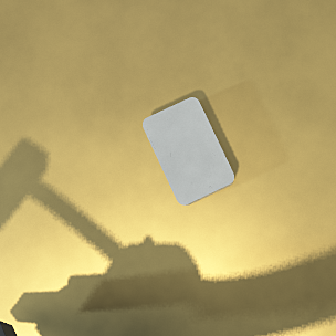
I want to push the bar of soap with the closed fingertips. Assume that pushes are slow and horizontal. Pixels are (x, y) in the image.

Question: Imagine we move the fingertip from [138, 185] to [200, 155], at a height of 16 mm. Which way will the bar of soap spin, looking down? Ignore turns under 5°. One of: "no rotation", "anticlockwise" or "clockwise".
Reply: anticlockwise
